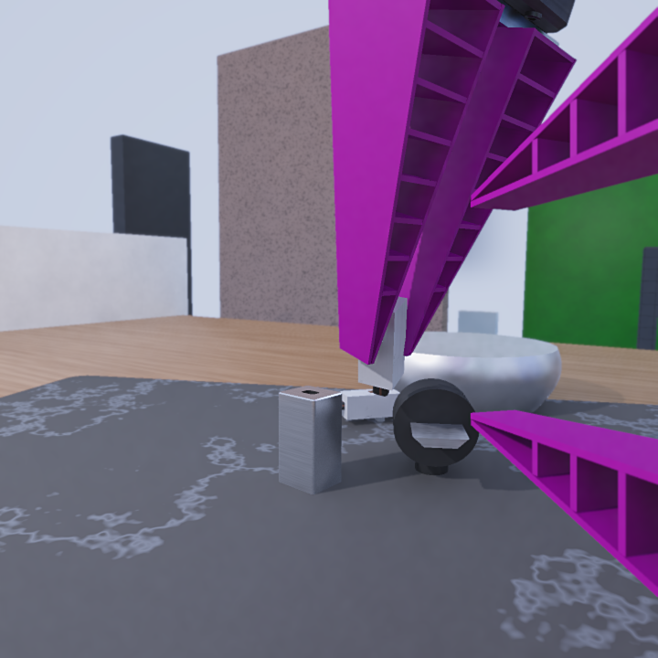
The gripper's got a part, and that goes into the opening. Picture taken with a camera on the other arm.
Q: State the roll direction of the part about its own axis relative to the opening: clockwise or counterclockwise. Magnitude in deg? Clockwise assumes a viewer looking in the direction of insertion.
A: Unclear from this view: probably between 11 degrees clockwise and 19 degrees counterclockwise. A closer look or another angle would help.
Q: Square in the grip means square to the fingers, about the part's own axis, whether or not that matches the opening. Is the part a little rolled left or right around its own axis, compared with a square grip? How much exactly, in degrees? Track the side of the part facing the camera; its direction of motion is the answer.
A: Hard to tell from this view: probably between 5 degrees right and 34 degrees right. A closer look or another angle would help.
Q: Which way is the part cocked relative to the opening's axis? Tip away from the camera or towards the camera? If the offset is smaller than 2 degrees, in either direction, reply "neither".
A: away
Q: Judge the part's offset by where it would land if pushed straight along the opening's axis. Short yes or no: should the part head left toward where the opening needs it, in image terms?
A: Yes
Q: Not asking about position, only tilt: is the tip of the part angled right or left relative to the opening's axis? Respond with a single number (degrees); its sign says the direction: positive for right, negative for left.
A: 1
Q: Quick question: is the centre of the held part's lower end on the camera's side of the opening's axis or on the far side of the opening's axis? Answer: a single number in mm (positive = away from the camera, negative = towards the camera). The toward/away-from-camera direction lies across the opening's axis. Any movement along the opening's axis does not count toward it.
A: -4.4
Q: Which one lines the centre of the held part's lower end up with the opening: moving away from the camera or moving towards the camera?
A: away
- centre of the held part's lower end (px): (381, 392)
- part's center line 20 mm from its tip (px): (382, 346)
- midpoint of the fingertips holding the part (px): (376, 352)
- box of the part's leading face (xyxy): [372, 388, 389, 396]
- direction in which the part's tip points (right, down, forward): [0.03, 0.89, 0.45]
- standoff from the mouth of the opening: 1.4 mm
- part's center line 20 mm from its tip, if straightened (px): (382, 340)
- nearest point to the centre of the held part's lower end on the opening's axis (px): (310, 388)
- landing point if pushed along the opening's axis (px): (380, 396)
